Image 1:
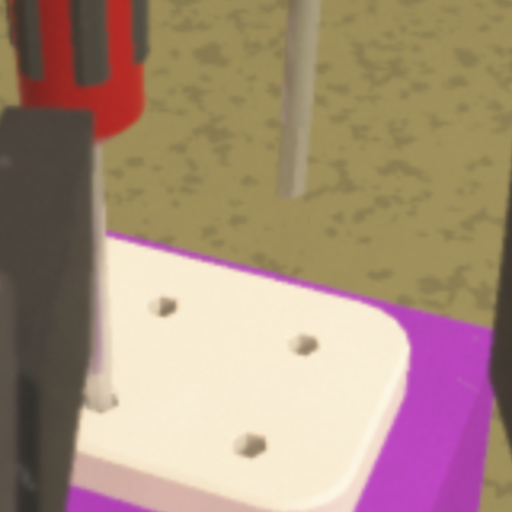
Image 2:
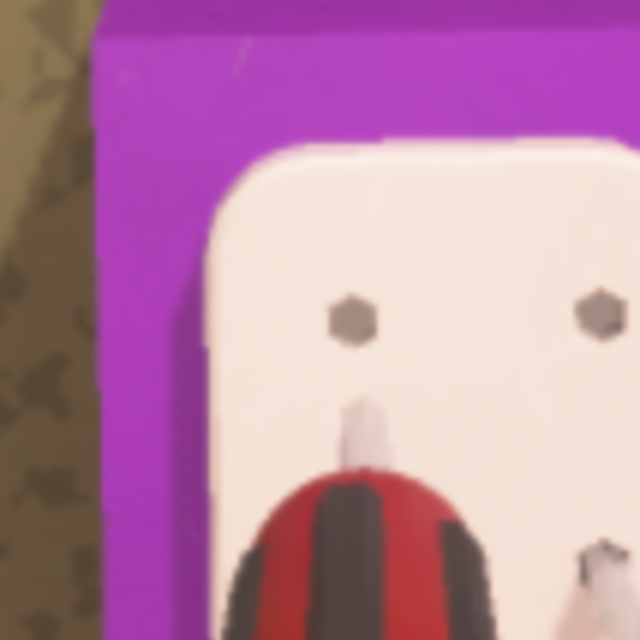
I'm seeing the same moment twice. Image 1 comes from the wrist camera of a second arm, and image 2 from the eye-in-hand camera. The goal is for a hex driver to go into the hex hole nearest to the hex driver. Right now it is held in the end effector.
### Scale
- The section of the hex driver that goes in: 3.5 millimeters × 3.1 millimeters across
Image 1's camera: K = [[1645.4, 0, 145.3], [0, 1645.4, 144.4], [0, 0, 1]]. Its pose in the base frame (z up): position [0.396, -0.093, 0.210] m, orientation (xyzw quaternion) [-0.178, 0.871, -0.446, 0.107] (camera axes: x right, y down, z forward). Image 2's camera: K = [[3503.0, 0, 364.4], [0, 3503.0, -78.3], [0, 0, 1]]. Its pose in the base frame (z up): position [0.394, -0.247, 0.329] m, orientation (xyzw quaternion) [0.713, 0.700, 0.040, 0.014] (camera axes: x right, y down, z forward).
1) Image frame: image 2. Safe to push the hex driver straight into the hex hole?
No. Swing the hex driver's back end 2 deg right, pivoting on its leading end. Shift the hex driver 2.2 mm up in the image. Then slide it straight in.
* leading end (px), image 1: (290, 191)
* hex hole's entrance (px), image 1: (302, 343)
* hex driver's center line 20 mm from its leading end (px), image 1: (301, 43)
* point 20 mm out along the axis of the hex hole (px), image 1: (307, 216)
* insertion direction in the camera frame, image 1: [0.03, 0.81, 0.58]
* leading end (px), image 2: (364, 420)
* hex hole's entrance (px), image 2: (352, 323)
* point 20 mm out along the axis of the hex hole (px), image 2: (362, 379)
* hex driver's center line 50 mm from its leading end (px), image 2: (364, 600)
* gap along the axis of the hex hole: 23.1 mm
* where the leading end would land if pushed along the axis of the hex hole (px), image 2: (352, 352)
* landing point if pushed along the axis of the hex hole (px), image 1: (286, 338)

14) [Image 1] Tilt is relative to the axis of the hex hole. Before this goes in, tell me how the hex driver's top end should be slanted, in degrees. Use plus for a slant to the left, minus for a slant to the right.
+2°

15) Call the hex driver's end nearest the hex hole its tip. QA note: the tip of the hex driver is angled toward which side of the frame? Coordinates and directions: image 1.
Left
